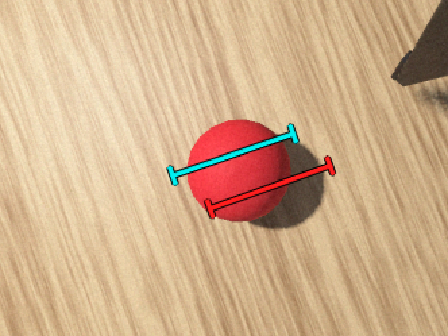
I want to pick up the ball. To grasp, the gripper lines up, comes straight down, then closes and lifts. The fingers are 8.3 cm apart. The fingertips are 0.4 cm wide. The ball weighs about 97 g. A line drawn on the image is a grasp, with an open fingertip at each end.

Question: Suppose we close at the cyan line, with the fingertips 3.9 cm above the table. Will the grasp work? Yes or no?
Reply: Yes
